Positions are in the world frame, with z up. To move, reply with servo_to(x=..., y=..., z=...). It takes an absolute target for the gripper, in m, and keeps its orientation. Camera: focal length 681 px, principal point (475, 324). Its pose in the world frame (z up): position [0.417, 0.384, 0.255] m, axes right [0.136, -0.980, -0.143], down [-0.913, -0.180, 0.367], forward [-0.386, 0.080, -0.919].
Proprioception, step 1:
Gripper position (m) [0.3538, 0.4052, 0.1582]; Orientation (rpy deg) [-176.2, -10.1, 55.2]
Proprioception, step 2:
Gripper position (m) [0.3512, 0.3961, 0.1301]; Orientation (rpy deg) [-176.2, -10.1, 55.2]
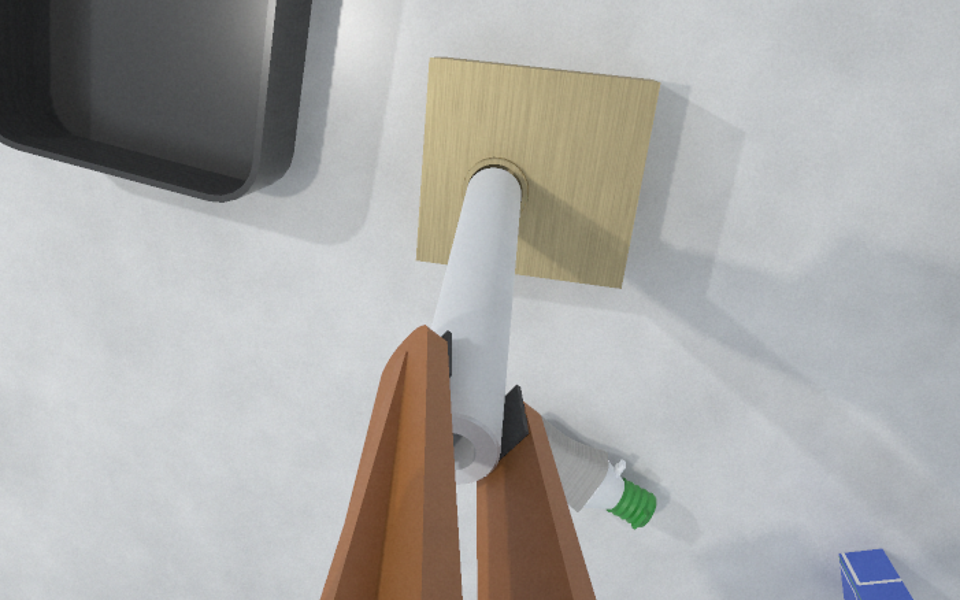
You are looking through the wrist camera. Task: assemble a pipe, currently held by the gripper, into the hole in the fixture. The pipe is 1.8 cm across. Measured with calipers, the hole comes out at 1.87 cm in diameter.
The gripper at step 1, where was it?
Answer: [0.3538, 0.4052, 0.1582]

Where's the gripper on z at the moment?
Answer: 0.1301 m
